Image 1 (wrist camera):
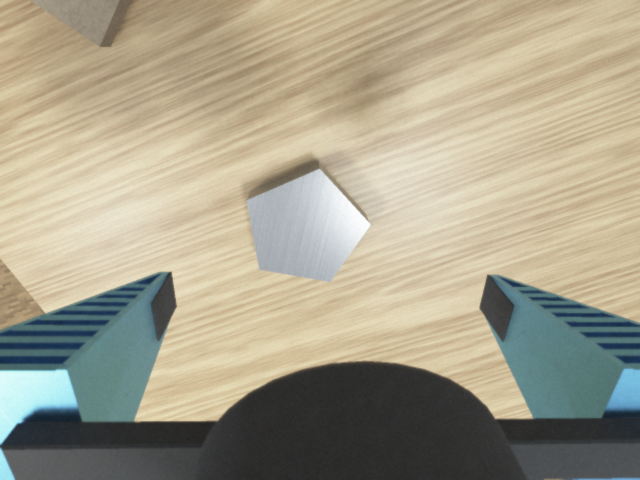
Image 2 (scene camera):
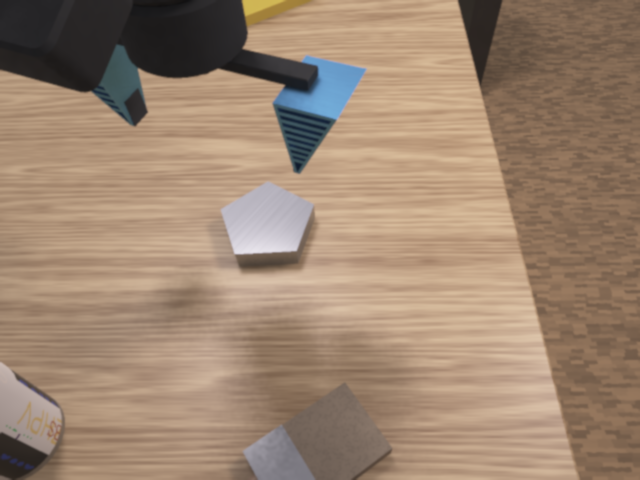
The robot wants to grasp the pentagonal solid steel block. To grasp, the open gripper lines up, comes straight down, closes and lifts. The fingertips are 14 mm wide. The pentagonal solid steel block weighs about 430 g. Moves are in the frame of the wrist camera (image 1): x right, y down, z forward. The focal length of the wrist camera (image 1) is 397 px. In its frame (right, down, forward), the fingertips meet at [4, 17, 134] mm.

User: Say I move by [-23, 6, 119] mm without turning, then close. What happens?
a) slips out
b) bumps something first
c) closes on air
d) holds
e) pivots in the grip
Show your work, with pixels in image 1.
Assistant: Open fingertips: [207, 274] and [371, 276]
Their height above the table: 5 mm
Way in: clear.
The fingers overlap it by 11 mm from their tips.
They meet a corner or a slope.
That's too steep for friction to hold.
Answer: a

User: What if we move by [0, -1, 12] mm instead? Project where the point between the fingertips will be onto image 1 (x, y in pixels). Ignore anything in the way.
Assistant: [329, 284]

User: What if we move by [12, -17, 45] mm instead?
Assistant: [354, 239]

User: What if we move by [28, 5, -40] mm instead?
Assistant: [456, 332]

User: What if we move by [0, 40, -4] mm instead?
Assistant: [331, 413]

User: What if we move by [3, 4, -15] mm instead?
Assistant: [341, 310]

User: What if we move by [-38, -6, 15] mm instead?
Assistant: [227, 269]

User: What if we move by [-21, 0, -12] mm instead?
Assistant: [265, 295]

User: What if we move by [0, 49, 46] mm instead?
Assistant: [328, 386]
